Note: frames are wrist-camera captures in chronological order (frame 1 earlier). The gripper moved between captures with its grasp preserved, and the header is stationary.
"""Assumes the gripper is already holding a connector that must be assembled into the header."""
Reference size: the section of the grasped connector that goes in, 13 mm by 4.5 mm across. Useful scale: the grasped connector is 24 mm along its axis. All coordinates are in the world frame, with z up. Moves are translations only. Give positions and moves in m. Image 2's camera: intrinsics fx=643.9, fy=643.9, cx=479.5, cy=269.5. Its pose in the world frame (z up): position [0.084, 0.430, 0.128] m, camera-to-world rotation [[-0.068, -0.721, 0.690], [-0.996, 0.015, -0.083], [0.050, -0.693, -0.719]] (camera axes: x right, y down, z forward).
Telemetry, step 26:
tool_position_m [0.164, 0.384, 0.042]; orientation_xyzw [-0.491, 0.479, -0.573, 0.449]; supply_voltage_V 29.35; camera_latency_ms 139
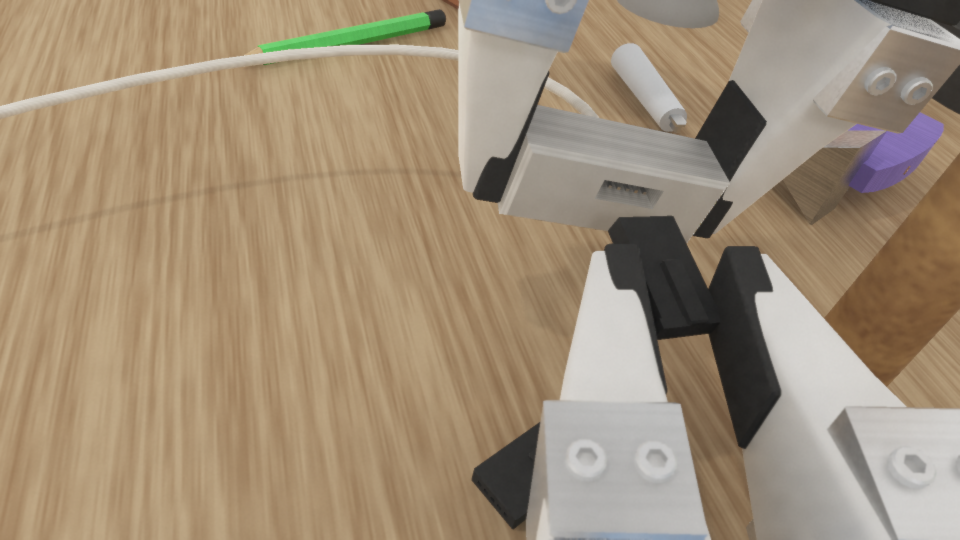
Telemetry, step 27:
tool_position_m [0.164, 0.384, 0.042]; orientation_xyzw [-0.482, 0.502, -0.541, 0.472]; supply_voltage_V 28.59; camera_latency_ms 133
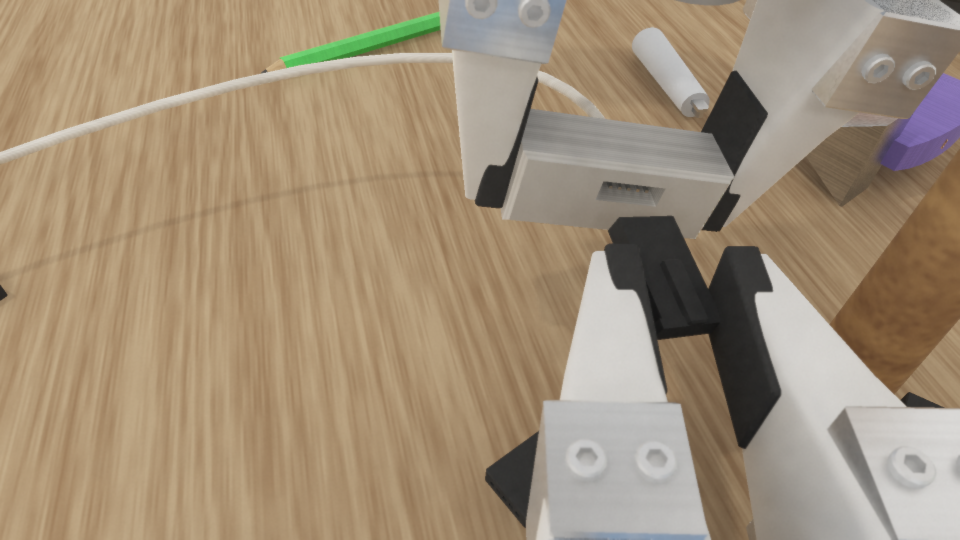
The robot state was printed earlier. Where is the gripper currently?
[0.164, 0.384, 0.042]
